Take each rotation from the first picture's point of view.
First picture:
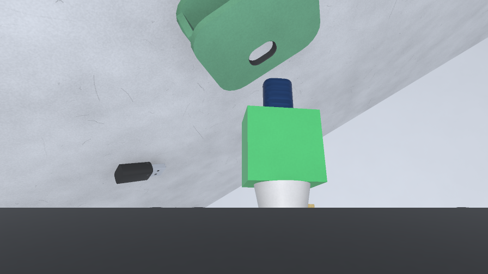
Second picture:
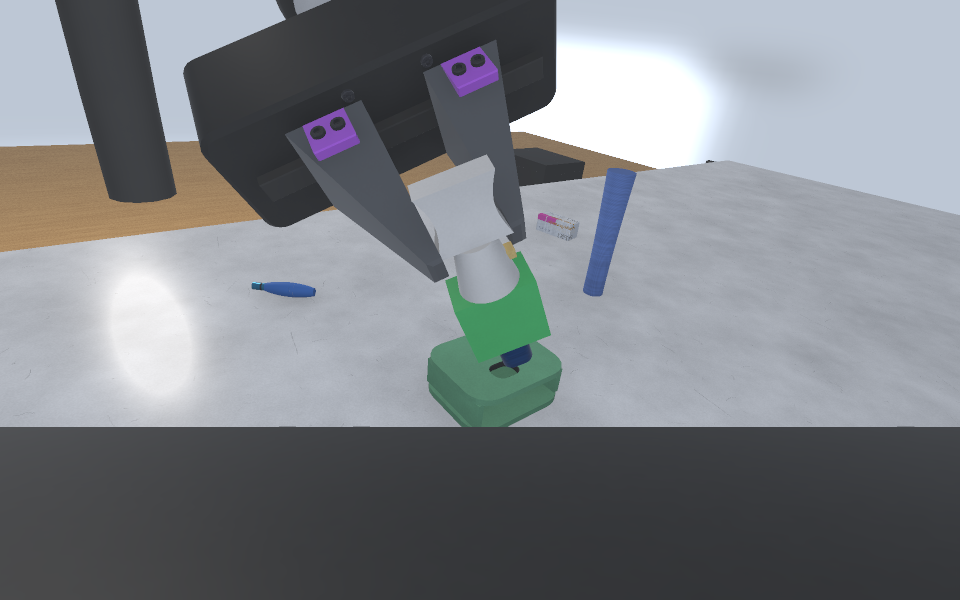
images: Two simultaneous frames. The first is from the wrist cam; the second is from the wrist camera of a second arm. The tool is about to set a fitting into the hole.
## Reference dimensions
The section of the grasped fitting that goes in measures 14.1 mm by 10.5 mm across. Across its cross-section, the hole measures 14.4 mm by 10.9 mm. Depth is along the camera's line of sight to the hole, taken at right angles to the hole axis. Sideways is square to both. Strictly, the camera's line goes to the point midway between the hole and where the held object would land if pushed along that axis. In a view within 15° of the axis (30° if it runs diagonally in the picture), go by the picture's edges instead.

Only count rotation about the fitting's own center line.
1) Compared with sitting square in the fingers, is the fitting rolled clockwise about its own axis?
Yes

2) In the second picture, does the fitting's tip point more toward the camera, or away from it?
Away

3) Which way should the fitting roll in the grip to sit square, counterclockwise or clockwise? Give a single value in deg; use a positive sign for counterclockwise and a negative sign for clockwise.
7

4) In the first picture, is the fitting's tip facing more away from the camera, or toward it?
Away
